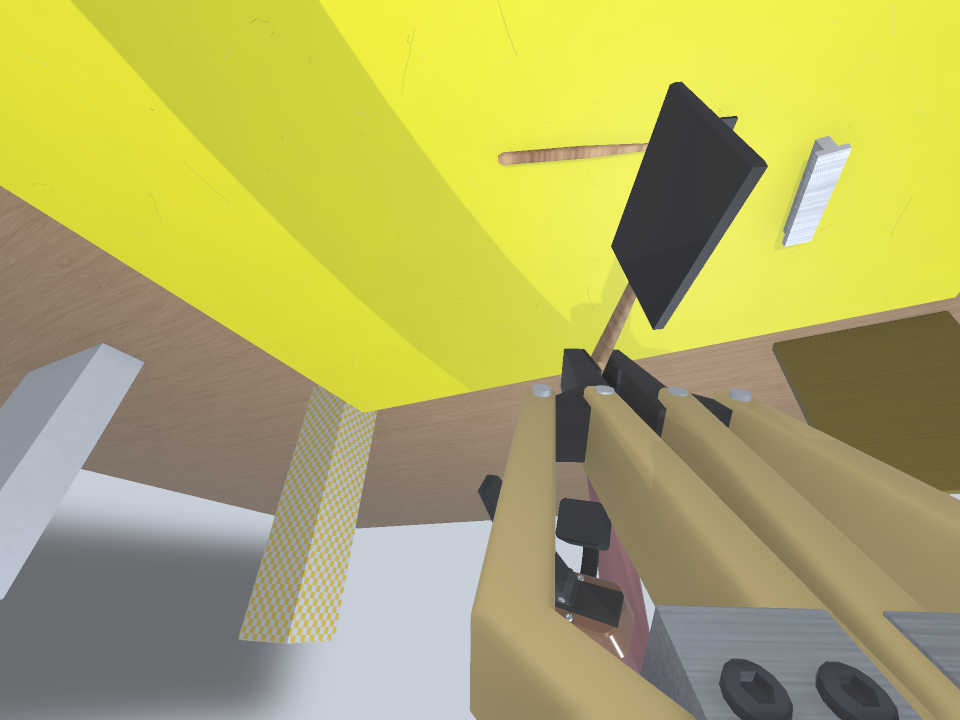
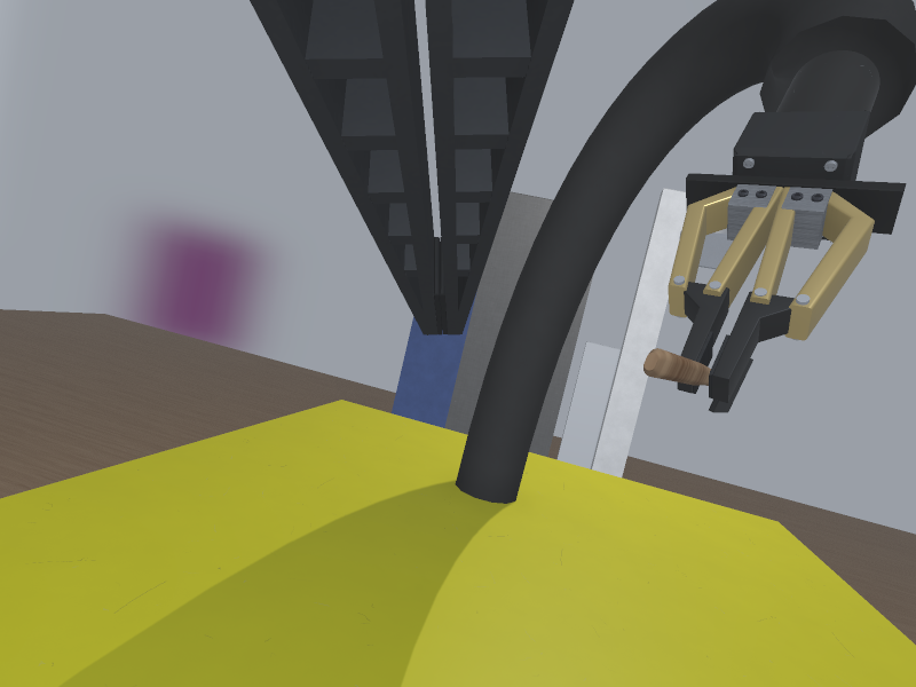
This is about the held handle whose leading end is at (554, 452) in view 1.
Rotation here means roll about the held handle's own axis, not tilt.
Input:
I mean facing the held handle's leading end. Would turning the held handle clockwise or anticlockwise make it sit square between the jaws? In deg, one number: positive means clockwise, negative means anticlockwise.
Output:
-9
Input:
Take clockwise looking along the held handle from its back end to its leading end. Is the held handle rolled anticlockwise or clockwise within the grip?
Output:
anticlockwise
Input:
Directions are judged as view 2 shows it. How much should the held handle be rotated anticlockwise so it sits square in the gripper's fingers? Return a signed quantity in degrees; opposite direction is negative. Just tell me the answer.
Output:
9
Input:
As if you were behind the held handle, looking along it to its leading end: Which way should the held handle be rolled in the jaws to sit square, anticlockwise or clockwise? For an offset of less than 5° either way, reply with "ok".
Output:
clockwise
